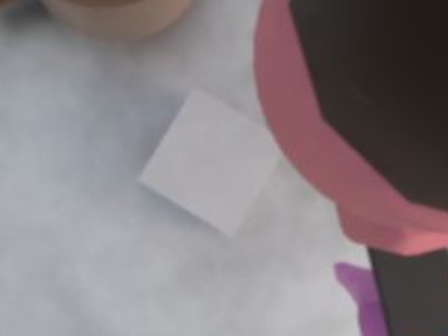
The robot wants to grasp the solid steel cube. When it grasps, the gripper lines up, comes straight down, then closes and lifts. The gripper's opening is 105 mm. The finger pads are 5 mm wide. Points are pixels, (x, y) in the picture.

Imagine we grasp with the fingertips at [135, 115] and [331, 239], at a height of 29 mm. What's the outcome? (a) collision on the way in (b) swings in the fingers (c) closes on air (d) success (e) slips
d
